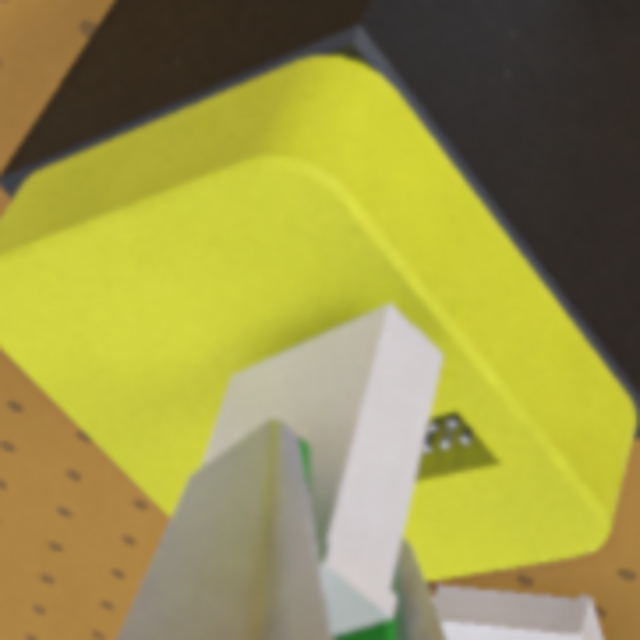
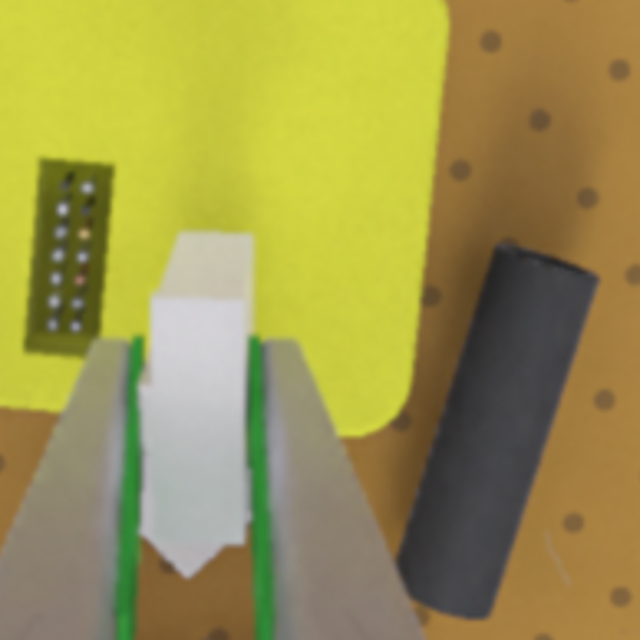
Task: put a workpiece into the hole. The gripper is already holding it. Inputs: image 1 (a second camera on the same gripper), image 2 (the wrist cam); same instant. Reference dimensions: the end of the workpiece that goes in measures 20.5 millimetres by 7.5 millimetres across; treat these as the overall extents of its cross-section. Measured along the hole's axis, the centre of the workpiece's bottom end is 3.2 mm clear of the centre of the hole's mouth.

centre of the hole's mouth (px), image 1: (395, 456)
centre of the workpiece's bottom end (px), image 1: (334, 363)
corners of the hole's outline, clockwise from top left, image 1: (293, 449), (457, 410), (502, 464), (338, 498)
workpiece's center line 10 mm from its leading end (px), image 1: (311, 446)
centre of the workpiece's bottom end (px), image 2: (216, 328)
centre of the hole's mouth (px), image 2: (68, 259)
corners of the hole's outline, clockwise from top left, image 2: (38, 156), (115, 163), (98, 360), (22, 353)
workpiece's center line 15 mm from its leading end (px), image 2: (207, 373)
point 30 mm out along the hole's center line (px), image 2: (40, 319)
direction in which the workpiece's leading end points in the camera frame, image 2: [0.06, -0.17, 0.98]
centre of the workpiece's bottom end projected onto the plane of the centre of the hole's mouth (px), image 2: (215, 322)
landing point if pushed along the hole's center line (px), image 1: (344, 338)
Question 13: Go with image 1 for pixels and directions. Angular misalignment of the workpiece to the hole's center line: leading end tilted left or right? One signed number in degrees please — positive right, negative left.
-5
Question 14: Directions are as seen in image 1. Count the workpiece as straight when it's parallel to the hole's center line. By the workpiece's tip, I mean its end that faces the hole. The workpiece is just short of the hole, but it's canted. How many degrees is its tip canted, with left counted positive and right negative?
+5°
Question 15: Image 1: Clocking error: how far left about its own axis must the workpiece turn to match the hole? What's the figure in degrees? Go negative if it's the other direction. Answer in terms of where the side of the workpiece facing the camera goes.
-5
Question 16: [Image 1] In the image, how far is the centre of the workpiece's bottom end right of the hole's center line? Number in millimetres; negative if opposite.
-8.7
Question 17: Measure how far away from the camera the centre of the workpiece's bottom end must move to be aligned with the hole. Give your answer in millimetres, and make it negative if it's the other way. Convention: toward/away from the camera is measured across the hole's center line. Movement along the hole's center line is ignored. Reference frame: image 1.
+14.5
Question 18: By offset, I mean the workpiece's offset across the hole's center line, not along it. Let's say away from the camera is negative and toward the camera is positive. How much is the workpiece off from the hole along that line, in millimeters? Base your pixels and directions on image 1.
+14.5 mm
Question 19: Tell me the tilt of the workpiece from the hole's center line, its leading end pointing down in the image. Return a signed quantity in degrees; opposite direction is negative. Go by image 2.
-4
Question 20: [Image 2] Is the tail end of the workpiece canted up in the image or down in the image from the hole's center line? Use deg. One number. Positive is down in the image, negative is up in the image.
+4
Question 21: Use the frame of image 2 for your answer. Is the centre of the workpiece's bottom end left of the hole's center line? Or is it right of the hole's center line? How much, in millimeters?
15.5 mm right
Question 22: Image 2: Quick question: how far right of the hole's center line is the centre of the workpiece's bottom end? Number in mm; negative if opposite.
+15.5
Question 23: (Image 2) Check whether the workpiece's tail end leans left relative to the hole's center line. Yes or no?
yes
